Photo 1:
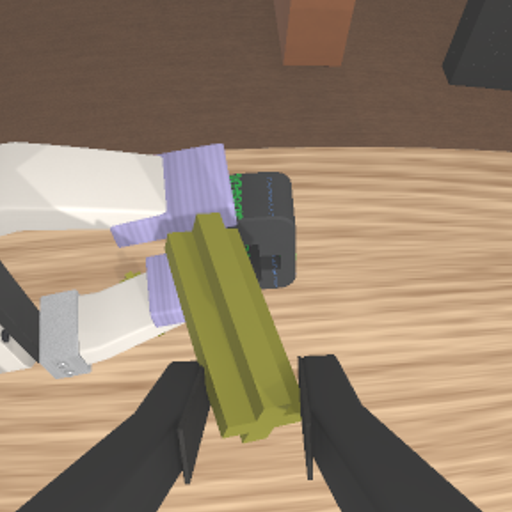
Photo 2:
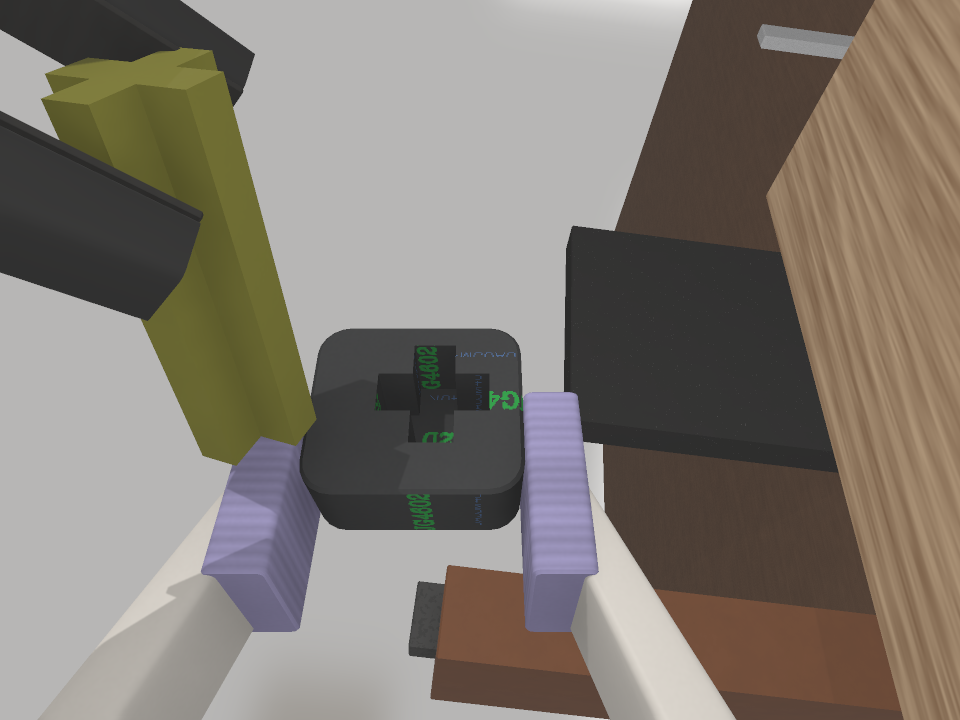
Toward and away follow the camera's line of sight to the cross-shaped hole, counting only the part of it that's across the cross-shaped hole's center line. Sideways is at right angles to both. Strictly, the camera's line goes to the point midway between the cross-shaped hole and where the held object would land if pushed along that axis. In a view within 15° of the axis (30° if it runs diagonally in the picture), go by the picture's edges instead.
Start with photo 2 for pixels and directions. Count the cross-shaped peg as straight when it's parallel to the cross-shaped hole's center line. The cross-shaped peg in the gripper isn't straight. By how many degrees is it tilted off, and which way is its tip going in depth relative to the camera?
15°, tip toward the camera

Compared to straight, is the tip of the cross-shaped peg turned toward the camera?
Yes

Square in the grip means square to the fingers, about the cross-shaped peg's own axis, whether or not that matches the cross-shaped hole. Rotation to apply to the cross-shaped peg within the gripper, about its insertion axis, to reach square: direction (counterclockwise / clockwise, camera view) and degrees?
counterclockwise, 20°

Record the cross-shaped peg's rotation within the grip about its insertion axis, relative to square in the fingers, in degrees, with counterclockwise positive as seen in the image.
-20°

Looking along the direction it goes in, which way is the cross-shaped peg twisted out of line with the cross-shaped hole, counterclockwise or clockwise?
It's twisted 20° clockwise out of line.

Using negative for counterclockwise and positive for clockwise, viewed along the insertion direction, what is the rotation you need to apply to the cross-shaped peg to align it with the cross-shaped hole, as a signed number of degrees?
-20°

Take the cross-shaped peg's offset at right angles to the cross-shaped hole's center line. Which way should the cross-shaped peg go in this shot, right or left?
It should go right.

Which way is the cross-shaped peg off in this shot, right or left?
It's off to the left.
